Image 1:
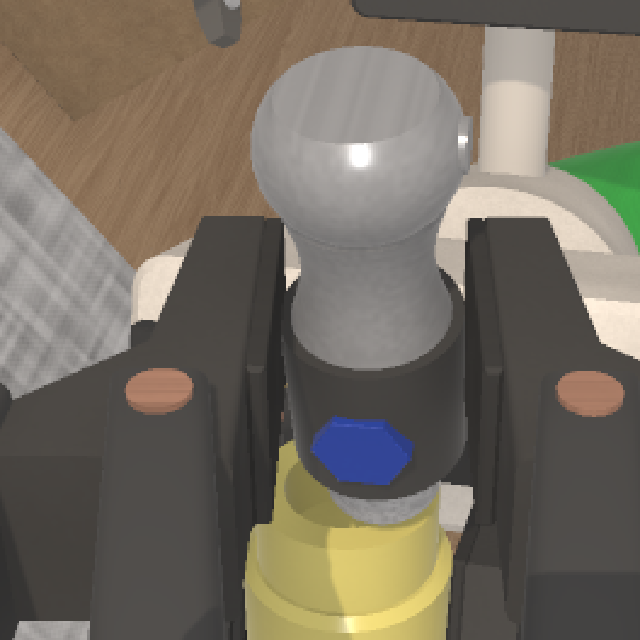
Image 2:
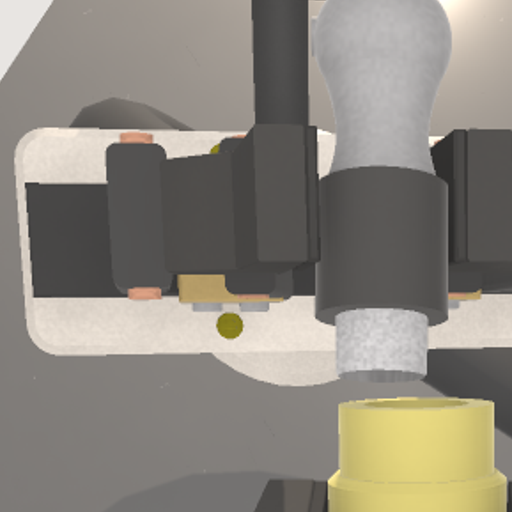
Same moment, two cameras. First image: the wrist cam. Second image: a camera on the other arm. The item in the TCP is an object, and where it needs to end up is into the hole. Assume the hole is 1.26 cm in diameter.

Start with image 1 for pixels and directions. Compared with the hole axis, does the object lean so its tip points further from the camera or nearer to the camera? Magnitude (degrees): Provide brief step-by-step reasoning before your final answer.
If it were straight, the object would be seen about 50° from end-on
It's seen about 39° from end-on
Its tail end leans 50 - 39 = 11° nearer to the camera, so its tip points further from the camera
So: further, 11°
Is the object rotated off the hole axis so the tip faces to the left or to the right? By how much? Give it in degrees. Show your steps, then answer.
Tip at (383, 480)
30 mm back along its center line: (366, 247)
If it were straight, that would be at (386, 207)
The difference has a component of 20.2 px to the left
At about 11.89 px/mm, that's 20.2 / 11.89 = 1.7 mm
Its tail end leans asin(1.7 / 30) = 3° that way, so its tip points to the right
So: right, 3°
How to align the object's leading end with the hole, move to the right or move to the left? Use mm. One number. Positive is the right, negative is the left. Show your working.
Tip at (383, 480), hole at (347, 485)
Gap along the axis ≈ 3.1 mm
Pushed straight in, it lands at (383, 505)
Its miss has a component of 36.6 px to the right
Scale that way ≈ 10.17 px/mm
Offset = 36.6 / 10.17 = 3.6 mm
So: -3.6
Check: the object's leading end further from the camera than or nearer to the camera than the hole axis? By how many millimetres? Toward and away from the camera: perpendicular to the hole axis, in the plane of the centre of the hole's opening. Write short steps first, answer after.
Image 1: tip at (383, 480), hole at (347, 485)
Image 2: tip at (381, 376), hole at (416, 403)
Let g be the gap along the axis, d the offset away from image 1's camera, and s the offset to the right in image 1
s ≈ 3.6 mm
In image 1 it looks 0.5 mm out along the axis: 0.77 g + 0.64 d - 0.01 s = 0.5
In image 2 it looks 3.3 mm out along the axis: 1.0 g - 0.08 d - 0.02 s = 3.3
Solving: g = 3.1 mm, d = -2.9 mm
So: nearer, 2.9 mm
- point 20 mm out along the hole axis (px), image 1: (346, 317)
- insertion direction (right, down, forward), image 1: [0.00, 0.87, 0.50]
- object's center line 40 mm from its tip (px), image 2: (382, 48)
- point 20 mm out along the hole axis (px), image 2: (413, 230)
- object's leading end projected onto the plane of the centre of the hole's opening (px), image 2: (381, 402)
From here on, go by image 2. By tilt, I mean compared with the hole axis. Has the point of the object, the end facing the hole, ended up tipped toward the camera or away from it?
Toward the camera
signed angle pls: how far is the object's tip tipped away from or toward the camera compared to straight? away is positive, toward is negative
-11°
